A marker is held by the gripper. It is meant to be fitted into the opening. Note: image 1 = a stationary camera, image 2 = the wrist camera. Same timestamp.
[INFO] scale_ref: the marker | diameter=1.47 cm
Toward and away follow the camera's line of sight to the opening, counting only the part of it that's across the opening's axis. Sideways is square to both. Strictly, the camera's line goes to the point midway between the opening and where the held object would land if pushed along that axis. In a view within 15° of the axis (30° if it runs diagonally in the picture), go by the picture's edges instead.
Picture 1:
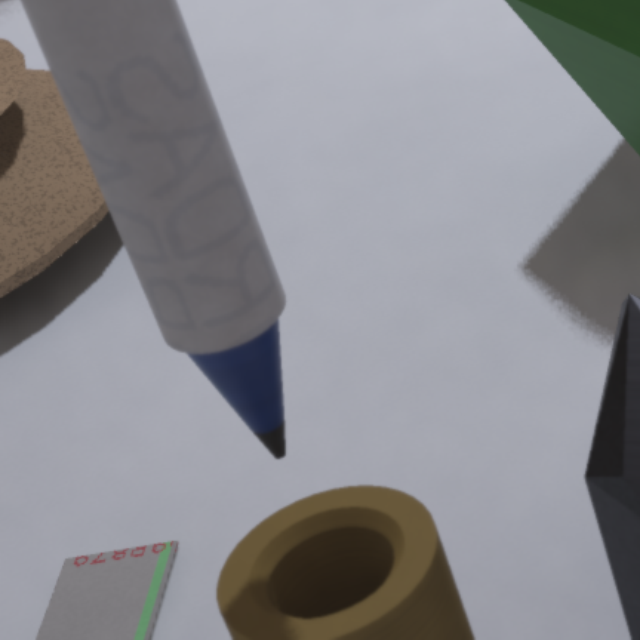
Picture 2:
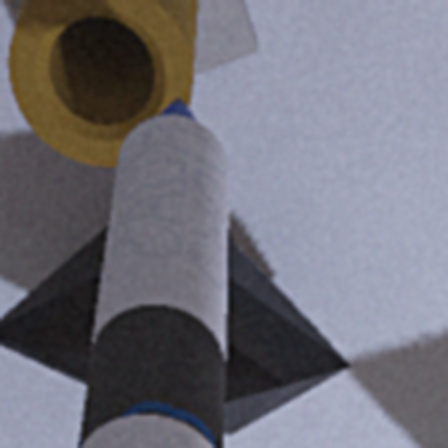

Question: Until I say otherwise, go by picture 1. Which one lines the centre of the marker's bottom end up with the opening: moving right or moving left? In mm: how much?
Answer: 0.5 mm right
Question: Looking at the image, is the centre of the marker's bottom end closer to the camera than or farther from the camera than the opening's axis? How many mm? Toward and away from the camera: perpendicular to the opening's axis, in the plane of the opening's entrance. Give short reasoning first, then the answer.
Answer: Picture 1: leading end at (280, 455), opening at (327, 561)
Picture 2: leading end at (178, 102), opening at (101, 76)
Let g be the gap along the axis, d the offset away from picture 1's camera, and s the offset to the right in picture 1
s ≈ -0.5 mm
In picture 1 it looks 14.3 mm out along the axis: 0.78 g + 0.63 d = 14.3
In picture 2 it looks 11.4 mm across the axis (right is positive): 0.98 d + 0.22 s = 11.4
Solving: g = 8.8 mm, d = 11.7 mm
=> 11.7 mm farther
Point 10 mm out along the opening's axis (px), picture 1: (302, 499)
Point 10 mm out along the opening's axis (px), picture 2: (96, 105)
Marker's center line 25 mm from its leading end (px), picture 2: (172, 182)
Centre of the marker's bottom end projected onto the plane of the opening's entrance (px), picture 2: (180, 77)
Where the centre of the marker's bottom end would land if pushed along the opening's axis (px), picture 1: (301, 508)
